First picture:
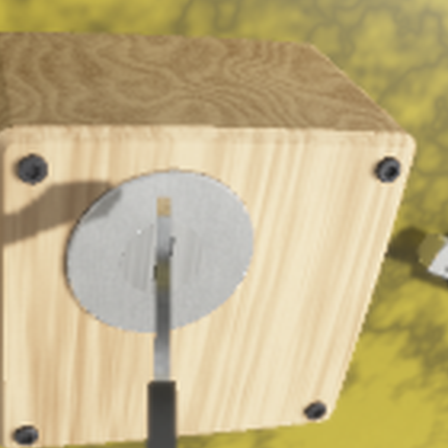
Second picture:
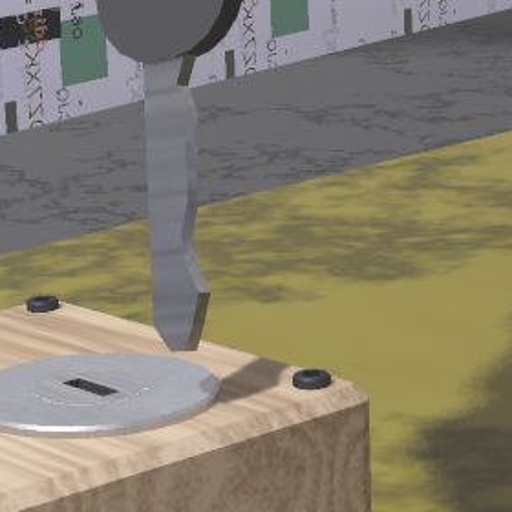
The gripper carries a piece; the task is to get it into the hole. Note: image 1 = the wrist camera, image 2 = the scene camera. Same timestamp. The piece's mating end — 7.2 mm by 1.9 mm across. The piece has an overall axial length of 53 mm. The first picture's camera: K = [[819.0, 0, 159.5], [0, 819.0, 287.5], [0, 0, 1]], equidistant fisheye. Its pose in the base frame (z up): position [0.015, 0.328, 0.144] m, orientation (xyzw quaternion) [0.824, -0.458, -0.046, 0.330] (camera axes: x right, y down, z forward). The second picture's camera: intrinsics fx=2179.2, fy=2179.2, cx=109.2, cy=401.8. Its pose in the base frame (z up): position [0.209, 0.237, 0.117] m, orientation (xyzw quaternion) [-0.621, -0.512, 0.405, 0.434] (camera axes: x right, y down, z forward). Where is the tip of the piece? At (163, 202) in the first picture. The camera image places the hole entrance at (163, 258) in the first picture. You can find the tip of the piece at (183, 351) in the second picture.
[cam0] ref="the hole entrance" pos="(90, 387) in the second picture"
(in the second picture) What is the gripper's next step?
Swing the piece's back end 18° to the near side, pivoting on its tip. Roll it 8° clockwise, as seen from its back end. Shift the piece 10.7 mm left and 8.9 mm to the far side. Then push it straight in.
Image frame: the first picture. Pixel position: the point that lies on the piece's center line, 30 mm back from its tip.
(162, 386)
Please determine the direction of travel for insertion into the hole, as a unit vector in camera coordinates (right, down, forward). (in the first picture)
[-0.23, -0.59, 0.78]
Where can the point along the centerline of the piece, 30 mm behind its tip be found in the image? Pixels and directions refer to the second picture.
(173, 80)
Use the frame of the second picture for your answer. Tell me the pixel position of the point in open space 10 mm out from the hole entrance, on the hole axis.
(85, 303)
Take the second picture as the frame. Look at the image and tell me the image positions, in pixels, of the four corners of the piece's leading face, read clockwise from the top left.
(170, 352), (185, 350), (196, 350), (182, 352)
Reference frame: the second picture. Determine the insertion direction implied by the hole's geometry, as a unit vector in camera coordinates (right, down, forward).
[0.06, 0.95, 0.30]
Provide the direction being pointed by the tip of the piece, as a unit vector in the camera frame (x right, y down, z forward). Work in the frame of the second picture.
[0.04, 1.00, -0.01]
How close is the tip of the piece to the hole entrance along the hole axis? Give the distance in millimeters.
6.2 mm
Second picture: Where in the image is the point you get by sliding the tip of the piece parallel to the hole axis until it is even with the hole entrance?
(186, 405)
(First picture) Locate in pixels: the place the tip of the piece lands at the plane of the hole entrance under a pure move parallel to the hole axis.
(153, 180)
